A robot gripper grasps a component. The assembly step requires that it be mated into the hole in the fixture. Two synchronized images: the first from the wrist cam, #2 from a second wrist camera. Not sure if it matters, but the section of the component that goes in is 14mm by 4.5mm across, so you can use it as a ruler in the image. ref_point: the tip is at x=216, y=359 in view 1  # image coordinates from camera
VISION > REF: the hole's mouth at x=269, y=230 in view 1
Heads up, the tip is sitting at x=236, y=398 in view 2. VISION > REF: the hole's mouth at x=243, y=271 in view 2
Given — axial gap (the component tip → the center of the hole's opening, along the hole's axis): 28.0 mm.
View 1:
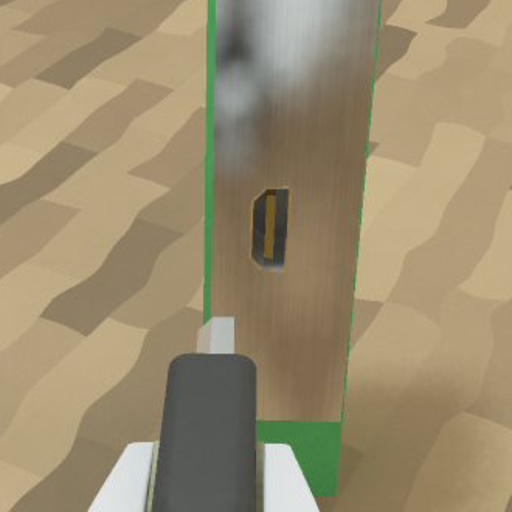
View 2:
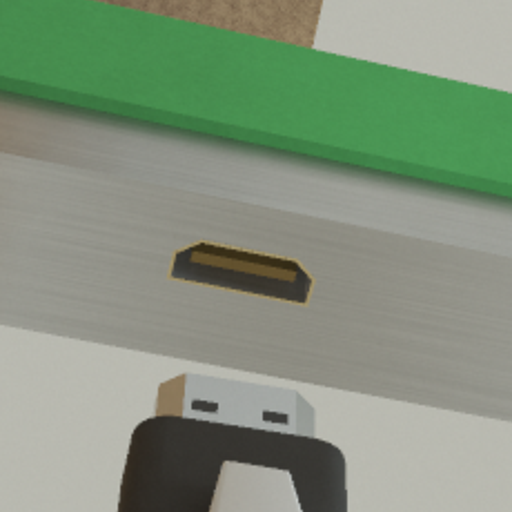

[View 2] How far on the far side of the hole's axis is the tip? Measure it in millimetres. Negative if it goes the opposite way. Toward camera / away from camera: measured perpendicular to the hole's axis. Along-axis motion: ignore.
-6.7
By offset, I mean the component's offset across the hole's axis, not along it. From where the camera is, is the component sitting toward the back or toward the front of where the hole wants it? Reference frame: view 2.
front
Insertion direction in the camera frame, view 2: [-0.02, -0.50, 0.86]
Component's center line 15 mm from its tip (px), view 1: x=210, y=444
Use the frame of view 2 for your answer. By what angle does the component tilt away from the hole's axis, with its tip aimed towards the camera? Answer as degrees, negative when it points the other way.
0
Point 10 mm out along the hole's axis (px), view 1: x=269, y=270
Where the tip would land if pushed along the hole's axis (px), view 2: x=249, y=218
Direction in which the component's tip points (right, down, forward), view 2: [-0.04, -0.51, 0.86]
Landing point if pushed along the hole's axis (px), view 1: x=224, y=234
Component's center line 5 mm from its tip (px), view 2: x=234, y=437
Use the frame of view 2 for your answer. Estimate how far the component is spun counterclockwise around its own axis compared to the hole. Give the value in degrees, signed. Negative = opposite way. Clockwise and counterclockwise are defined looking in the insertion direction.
+1
